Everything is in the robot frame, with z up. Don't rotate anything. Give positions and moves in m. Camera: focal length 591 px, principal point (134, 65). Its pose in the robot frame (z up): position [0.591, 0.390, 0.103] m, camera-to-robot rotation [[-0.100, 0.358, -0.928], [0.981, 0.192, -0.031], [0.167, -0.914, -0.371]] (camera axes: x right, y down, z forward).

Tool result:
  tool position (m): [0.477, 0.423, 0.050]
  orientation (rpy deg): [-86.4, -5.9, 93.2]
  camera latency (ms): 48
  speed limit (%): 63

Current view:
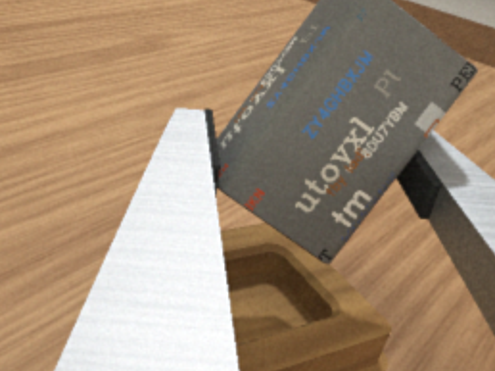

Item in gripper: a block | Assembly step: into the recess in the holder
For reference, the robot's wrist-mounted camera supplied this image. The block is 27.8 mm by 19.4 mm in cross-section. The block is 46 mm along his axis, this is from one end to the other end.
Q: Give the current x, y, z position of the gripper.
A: [0.477, 0.423, 0.050]
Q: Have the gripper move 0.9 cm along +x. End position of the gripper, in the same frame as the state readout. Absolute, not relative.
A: [0.486, 0.423, 0.050]
